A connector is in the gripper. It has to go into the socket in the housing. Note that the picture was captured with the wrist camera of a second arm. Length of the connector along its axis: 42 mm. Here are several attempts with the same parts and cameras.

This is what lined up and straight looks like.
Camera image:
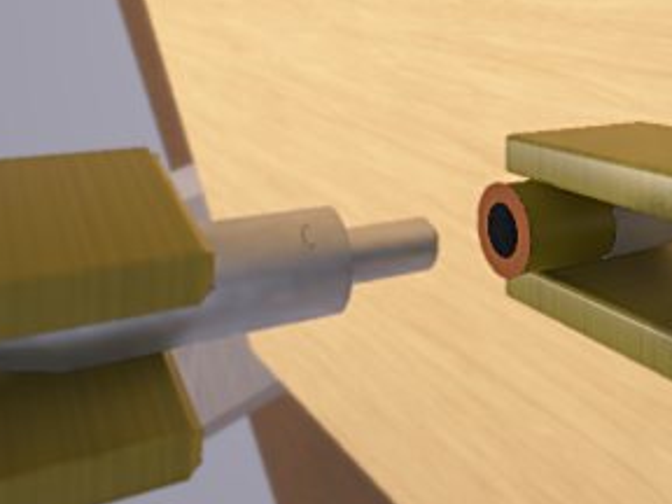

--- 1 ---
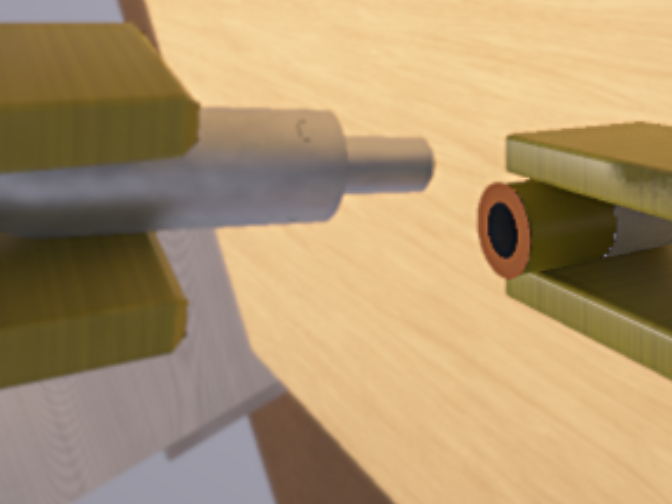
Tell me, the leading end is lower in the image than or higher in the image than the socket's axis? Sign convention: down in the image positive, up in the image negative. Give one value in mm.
-7.7

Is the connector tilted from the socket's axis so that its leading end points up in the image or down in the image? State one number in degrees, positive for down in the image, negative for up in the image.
+5

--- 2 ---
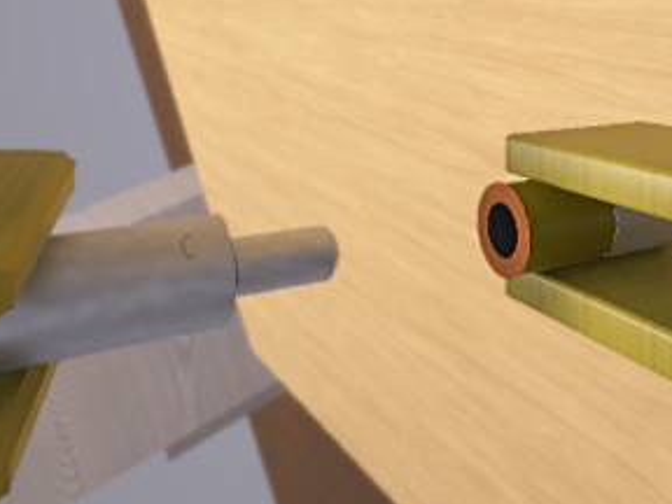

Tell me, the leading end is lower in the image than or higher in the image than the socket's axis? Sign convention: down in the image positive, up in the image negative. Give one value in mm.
-0.7

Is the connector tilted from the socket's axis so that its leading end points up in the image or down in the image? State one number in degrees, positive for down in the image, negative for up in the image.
0

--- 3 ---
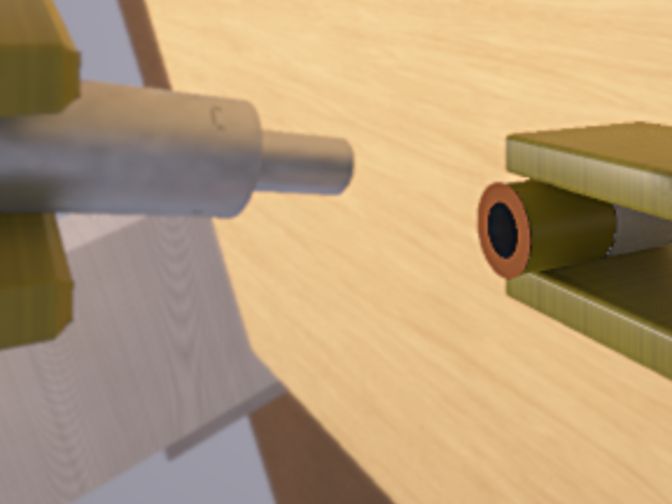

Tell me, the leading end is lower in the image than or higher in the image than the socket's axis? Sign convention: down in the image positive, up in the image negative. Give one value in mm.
-8.4

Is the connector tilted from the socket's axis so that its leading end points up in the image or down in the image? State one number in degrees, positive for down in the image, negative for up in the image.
+9

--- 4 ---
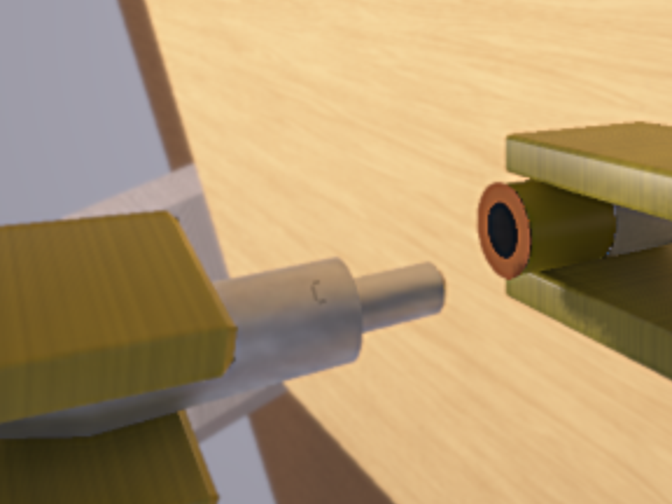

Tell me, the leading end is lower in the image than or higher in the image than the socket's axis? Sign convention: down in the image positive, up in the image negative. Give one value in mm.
+4.5

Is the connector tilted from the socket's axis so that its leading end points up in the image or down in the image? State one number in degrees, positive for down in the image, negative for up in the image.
-2

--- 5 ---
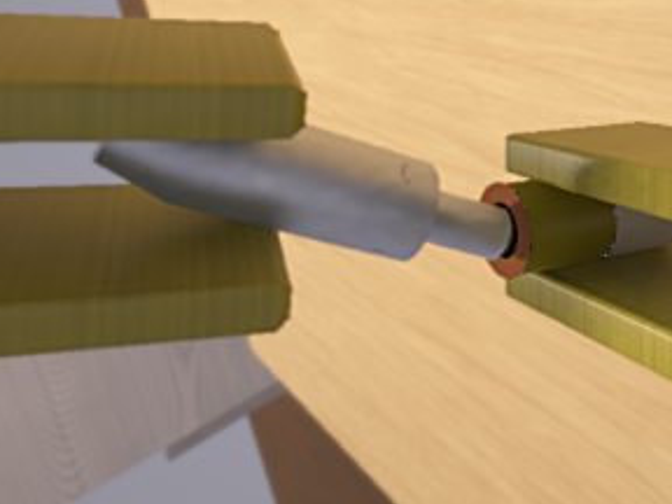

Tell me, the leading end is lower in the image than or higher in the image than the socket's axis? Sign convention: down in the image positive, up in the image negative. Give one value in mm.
+0.6

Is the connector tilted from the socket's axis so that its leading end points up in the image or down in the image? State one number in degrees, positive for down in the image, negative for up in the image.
+21
